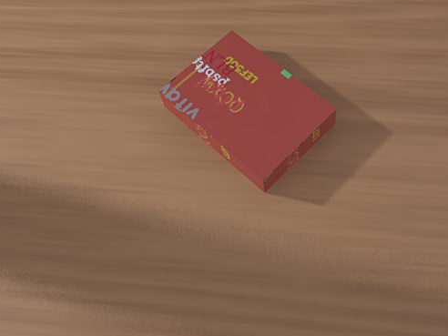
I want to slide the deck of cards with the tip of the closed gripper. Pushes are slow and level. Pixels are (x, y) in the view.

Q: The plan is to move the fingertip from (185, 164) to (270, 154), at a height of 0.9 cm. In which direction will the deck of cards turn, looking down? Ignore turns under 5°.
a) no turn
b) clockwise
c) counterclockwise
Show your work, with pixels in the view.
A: In the view, it goes mostly right.
The center of mass is at (247, 107).
The push's line passes below the center of mass.
Pushing right, below the center of mass, turns it counterclockwise.
Answer: c
